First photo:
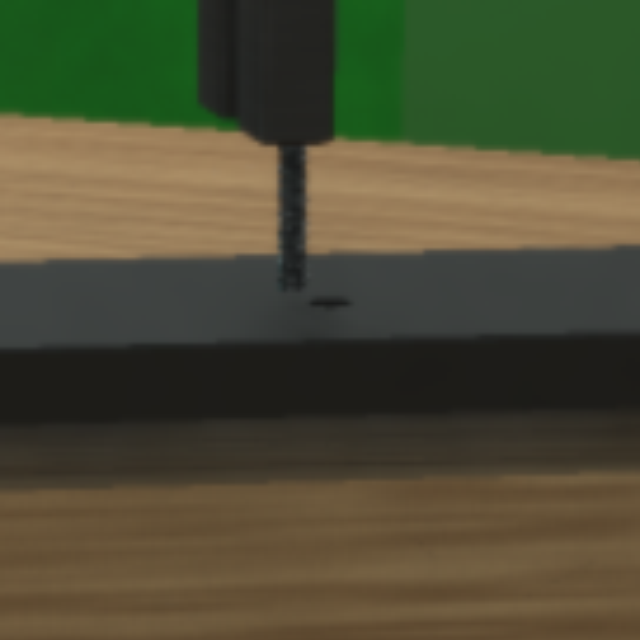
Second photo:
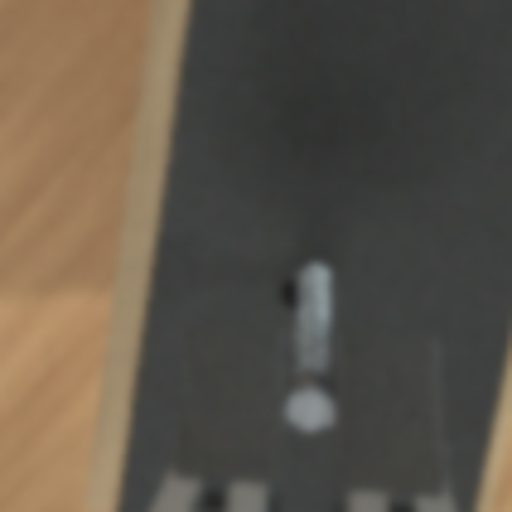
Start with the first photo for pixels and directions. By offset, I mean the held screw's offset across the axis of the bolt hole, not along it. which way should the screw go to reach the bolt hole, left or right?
right
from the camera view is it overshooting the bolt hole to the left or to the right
to the left
